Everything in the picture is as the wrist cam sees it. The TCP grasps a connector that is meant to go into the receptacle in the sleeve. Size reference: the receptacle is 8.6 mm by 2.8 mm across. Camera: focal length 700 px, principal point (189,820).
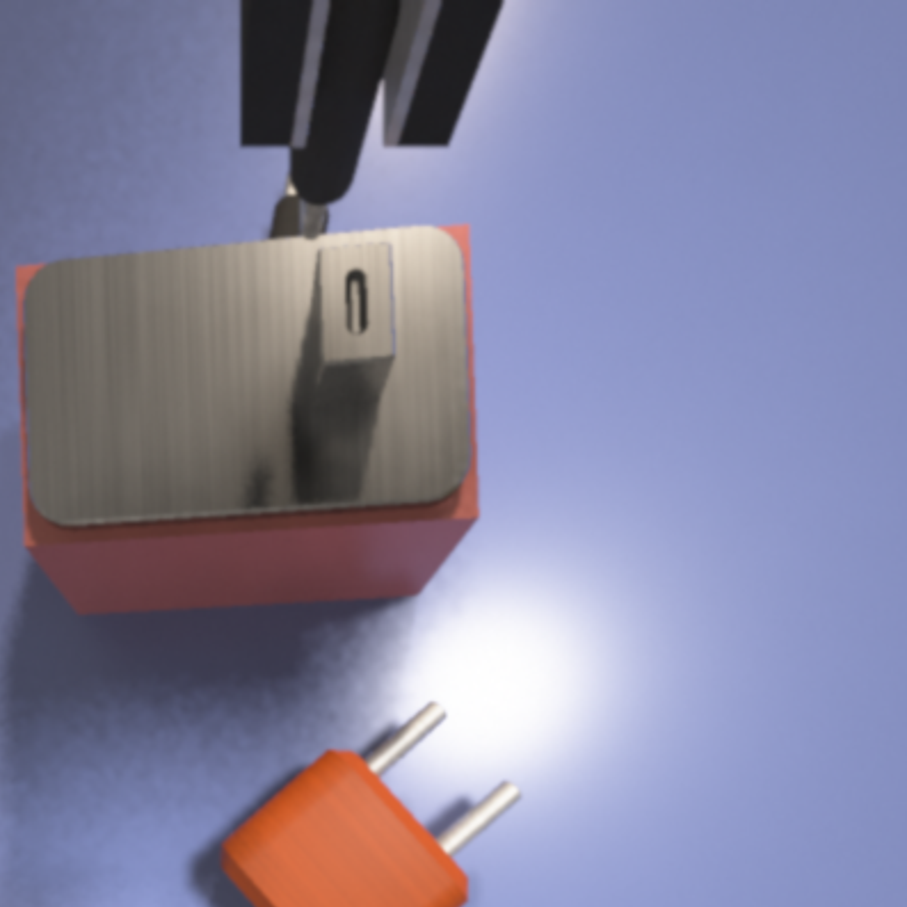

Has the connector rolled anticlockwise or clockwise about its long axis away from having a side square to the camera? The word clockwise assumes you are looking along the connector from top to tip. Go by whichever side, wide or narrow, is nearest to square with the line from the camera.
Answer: Anticlockwise

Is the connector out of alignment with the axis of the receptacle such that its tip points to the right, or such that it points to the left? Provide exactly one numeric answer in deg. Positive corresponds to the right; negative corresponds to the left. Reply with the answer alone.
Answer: -5

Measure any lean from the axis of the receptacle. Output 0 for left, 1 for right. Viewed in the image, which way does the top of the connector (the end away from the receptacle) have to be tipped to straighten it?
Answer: 0

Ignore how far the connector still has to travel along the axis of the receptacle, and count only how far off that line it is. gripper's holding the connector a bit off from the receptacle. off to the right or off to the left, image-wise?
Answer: to the left

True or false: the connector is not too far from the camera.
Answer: False

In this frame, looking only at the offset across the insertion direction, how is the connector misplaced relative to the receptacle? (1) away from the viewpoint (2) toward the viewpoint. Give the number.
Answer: 1

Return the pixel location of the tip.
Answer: (311,204)

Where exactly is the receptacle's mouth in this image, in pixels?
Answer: (356,301)

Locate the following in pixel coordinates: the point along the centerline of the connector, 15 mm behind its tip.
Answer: (335,89)

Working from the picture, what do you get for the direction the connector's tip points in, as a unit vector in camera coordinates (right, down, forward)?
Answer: [0.01, -0.11, 0.99]

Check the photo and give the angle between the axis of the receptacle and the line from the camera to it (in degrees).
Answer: 37 degrees

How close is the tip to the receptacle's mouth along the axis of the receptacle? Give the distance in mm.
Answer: 6.6 mm

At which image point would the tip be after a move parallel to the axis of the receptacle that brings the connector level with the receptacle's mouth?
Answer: (305,249)

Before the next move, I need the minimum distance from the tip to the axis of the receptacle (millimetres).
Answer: 9.7 mm
